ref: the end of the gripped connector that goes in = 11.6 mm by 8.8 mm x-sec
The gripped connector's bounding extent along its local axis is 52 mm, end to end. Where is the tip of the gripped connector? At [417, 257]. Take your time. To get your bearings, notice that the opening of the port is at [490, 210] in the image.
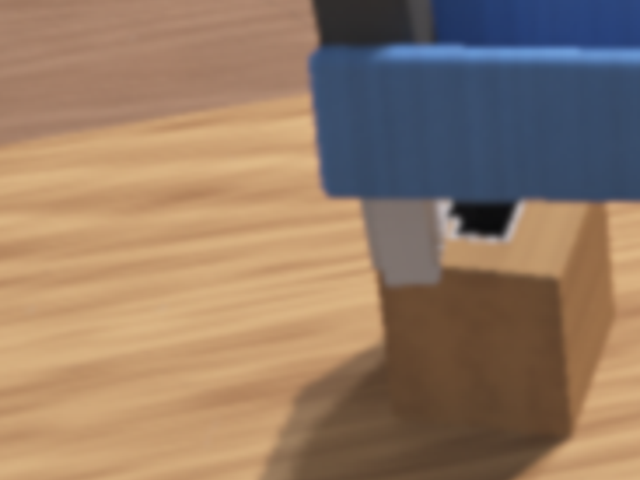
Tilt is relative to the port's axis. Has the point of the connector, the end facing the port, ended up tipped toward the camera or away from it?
Toward the camera

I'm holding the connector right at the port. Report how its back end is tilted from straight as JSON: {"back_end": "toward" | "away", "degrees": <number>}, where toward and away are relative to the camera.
{"back_end": "away", "degrees": 2}

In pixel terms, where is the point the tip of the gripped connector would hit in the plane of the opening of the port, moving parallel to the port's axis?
[422, 299]

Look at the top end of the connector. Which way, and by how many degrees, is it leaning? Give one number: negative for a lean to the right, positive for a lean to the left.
+3°

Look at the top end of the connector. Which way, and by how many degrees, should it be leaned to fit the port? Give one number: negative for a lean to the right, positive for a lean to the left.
-3°

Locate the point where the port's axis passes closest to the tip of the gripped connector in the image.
[486, 168]

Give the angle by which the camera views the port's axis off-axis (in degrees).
53

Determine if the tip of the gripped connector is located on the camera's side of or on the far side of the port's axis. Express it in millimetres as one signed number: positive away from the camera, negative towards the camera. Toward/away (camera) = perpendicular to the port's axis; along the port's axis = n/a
-17

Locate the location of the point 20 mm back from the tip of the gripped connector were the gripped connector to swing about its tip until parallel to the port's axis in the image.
[403, 132]
